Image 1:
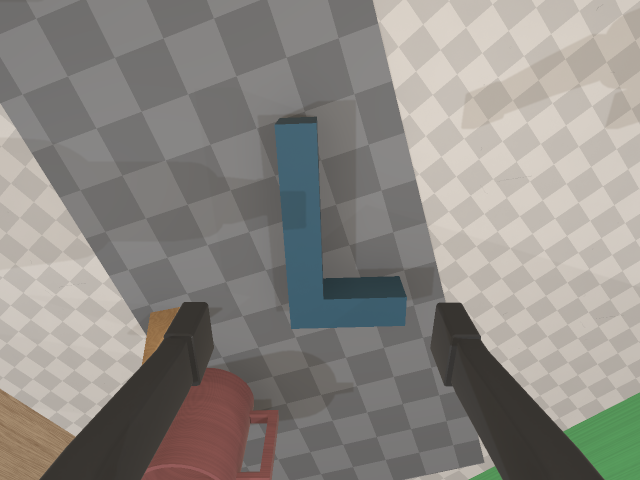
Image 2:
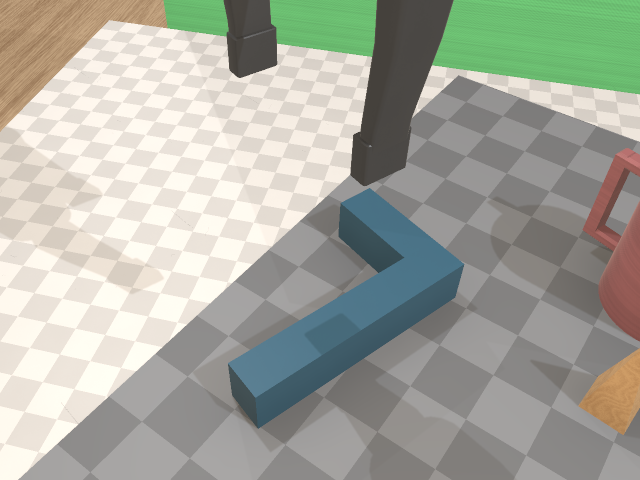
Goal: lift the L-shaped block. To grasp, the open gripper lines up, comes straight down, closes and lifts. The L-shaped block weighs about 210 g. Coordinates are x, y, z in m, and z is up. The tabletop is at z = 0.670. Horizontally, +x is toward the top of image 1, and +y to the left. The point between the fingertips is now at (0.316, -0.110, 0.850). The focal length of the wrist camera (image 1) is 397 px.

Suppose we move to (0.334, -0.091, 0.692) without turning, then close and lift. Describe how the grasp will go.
It's held firmly, and lifts cleanly.
